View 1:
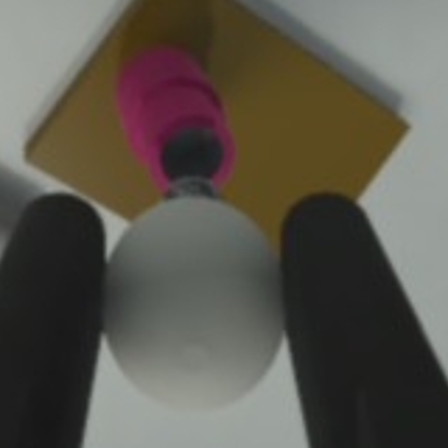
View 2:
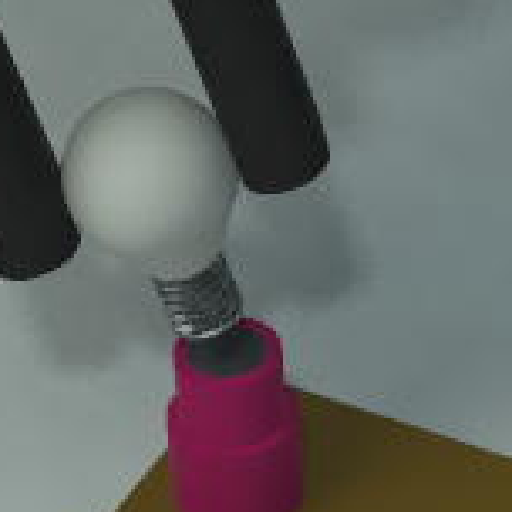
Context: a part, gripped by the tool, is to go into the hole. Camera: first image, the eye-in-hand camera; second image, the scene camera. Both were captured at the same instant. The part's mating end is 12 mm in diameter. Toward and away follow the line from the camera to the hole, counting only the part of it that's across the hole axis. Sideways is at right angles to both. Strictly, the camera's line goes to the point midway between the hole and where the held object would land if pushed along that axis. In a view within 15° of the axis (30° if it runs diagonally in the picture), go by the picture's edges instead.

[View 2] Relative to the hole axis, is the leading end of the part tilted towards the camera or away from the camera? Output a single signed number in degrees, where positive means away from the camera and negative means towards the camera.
-6
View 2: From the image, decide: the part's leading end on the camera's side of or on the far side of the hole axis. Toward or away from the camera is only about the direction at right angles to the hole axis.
camera's side
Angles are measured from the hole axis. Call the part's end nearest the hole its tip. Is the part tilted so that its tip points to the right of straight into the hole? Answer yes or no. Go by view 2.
yes
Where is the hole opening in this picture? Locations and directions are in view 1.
[192, 156]
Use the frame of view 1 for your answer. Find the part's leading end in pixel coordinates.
[192, 207]
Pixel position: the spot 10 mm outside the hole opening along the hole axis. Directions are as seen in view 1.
[206, 185]
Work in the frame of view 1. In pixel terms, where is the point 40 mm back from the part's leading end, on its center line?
[194, 357]
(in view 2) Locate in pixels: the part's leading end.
[208, 317]
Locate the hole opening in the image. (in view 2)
[227, 351]
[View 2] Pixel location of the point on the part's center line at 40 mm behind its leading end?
[121, 107]
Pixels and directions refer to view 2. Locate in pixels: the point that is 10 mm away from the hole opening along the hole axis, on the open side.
[223, 302]
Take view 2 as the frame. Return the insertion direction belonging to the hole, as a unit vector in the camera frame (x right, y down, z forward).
[0.03, 0.75, 0.66]
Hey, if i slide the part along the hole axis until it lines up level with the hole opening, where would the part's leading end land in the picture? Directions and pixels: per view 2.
[213, 368]
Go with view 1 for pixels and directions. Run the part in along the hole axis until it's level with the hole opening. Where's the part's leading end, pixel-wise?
[178, 176]
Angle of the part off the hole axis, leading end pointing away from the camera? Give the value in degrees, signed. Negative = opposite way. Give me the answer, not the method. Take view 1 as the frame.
12
